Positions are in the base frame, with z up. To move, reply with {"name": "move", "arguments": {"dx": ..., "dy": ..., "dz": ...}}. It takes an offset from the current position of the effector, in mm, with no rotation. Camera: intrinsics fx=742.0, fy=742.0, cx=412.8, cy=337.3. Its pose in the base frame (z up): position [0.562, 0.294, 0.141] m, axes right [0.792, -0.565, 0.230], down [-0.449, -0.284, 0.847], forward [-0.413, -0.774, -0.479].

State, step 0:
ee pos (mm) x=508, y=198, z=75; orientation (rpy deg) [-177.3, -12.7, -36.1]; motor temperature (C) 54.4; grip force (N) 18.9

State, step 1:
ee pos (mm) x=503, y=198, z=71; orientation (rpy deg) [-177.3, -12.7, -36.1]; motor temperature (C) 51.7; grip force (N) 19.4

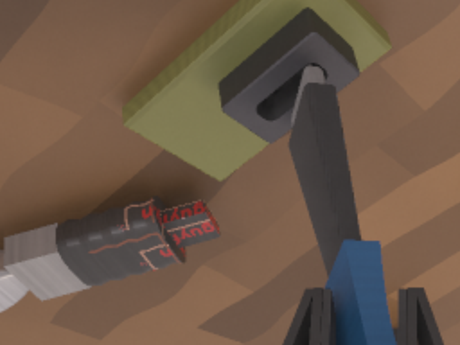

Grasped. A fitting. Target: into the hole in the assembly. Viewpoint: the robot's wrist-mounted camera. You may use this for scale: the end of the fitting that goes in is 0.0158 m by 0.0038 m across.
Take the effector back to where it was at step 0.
{"name": "move", "arguments": {"dx": 5, "dy": 0, "dz": 4}}
